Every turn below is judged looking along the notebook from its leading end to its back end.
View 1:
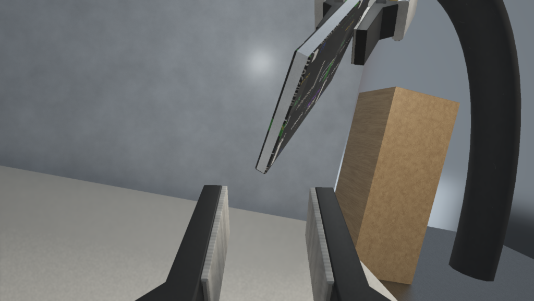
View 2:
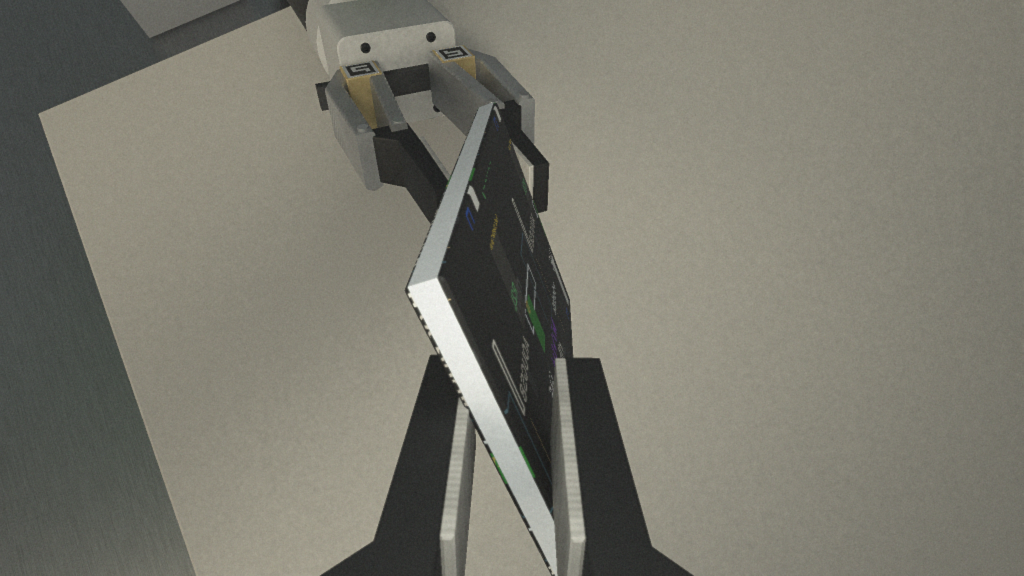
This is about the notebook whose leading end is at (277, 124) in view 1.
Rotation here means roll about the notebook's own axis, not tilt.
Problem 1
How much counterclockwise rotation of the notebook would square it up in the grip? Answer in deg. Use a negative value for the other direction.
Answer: 21
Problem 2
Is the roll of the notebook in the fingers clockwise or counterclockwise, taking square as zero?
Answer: clockwise
